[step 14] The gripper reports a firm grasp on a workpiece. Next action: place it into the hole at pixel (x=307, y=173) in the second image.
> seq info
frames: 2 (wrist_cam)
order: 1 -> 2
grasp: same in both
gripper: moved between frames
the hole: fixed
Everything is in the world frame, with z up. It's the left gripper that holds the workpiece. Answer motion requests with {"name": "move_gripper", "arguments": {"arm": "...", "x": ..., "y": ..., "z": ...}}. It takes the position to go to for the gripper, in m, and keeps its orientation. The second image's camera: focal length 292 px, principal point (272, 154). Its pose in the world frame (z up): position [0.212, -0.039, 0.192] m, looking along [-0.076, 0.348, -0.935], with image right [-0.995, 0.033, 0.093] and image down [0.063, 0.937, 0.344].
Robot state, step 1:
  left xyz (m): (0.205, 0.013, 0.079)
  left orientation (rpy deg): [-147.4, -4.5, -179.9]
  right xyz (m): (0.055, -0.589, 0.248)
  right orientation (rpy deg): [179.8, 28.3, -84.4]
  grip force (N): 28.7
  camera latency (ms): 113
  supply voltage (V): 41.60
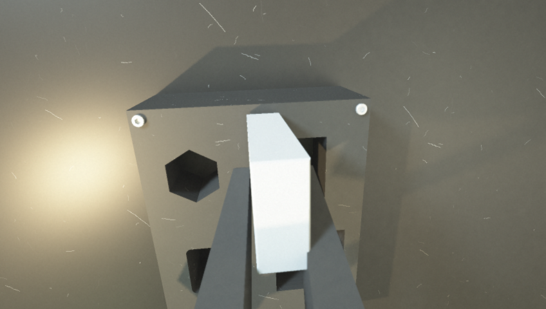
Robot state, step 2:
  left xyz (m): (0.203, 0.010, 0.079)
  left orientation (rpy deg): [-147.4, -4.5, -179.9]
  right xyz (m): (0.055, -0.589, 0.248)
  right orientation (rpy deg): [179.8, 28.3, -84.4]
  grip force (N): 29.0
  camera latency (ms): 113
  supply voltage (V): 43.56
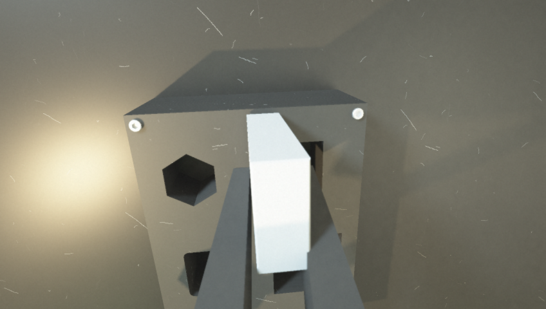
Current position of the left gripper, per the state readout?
(0.203, 0.010, 0.079)
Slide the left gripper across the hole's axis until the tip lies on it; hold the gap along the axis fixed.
{"name": "move_gripper", "arguments": {"arm": "left", "x": 0.178, "y": 0.028, "z": 0.079}}
